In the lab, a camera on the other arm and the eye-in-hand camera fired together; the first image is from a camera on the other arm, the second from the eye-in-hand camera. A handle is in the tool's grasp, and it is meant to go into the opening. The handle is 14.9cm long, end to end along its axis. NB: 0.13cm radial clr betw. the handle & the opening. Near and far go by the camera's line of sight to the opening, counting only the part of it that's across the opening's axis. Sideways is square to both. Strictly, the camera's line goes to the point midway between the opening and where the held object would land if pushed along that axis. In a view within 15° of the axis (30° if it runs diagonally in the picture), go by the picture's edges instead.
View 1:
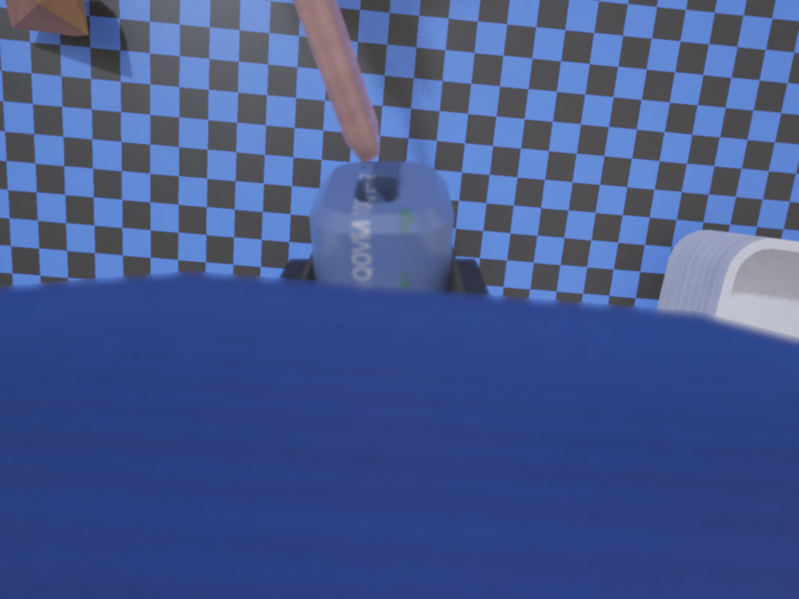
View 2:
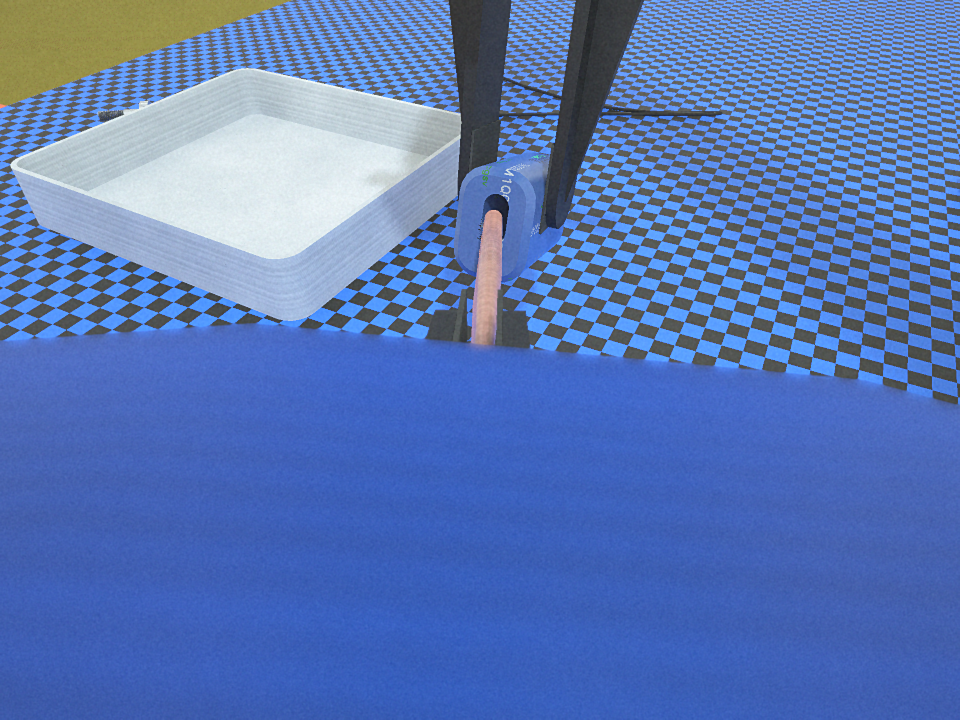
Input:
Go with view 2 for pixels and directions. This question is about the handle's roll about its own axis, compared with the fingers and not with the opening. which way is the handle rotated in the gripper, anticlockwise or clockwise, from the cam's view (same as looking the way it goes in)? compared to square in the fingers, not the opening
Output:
clockwise

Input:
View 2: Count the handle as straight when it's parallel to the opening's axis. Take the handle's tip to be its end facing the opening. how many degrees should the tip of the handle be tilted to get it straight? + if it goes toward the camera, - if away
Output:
+14.5°

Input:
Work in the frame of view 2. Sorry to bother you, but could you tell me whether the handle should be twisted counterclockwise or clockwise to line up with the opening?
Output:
Counterclockwise

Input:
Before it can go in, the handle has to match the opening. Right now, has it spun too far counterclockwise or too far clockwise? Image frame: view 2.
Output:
clockwise

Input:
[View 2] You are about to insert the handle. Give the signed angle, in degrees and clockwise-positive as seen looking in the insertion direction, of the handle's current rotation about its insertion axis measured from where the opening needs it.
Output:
+2.0°

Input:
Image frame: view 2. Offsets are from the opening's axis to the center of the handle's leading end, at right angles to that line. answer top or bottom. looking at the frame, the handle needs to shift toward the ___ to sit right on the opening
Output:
top

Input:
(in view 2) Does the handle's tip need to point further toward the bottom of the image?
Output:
Yes

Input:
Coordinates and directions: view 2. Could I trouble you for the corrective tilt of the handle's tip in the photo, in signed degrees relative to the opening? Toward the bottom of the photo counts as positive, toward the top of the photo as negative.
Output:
+11.0°
